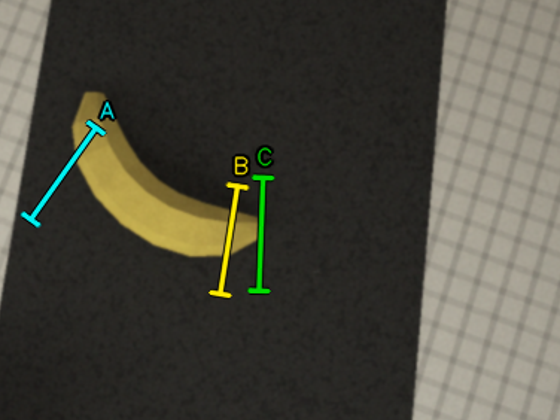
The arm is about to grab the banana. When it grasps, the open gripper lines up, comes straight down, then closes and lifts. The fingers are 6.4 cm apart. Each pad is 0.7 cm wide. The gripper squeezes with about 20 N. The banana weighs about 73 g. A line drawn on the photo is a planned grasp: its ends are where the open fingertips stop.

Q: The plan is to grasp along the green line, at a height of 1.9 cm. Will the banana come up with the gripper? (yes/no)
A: no
